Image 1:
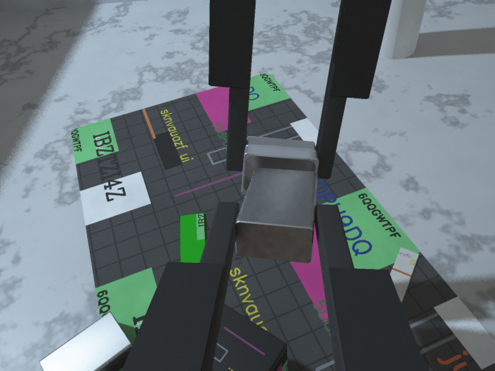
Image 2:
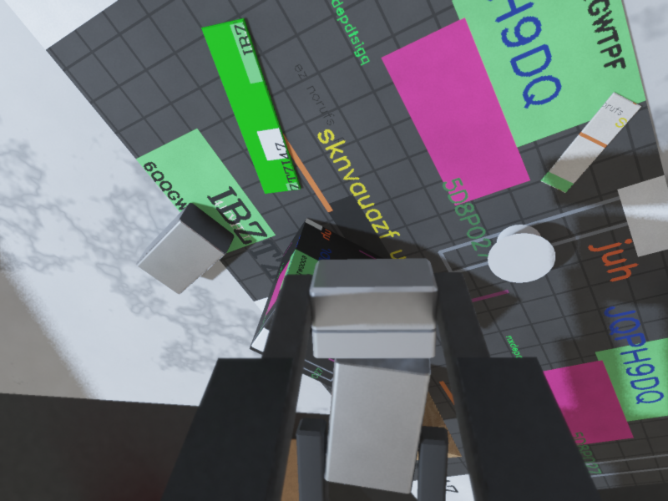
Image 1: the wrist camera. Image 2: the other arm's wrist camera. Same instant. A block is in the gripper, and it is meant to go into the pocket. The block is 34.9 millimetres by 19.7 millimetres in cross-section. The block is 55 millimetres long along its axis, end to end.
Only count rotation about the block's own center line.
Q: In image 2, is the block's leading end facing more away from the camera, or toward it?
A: toward
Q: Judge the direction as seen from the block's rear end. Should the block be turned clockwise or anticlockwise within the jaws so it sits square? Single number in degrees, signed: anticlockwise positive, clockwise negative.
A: 0.5
